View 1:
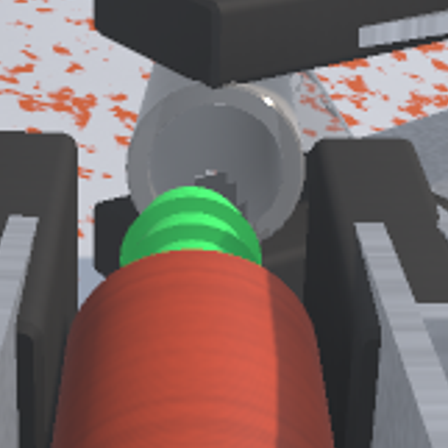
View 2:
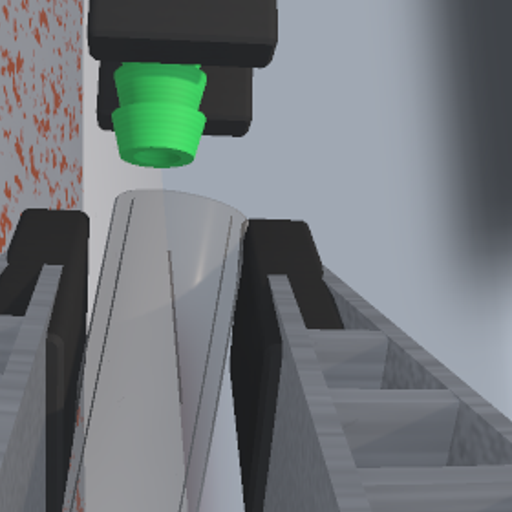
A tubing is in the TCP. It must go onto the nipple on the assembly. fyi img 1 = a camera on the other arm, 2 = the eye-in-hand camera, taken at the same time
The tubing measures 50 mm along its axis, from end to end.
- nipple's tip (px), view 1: (190, 235)
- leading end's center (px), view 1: (215, 170)
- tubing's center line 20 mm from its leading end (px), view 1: (218, 116)
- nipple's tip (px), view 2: (156, 157)
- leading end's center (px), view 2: (181, 210)
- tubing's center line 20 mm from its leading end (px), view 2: (147, 396)
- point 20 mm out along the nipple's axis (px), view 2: (148, 340)
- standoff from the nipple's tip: 6.3 mm
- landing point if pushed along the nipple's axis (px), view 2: (184, 153)
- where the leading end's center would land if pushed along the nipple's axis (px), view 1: (216, 201)
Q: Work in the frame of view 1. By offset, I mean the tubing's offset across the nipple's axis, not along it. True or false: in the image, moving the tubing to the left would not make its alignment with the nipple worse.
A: True
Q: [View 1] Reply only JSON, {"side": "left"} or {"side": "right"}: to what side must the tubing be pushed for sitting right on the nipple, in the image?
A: {"side": "left"}
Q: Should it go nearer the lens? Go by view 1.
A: No
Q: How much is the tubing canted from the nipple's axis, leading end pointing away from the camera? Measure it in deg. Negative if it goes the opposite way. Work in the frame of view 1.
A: -8
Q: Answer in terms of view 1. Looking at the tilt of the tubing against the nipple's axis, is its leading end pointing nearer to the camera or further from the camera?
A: nearer
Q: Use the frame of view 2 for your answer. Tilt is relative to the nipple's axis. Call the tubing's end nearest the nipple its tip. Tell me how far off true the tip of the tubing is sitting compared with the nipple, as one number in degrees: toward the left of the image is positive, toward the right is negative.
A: -8°
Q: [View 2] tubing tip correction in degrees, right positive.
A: -8
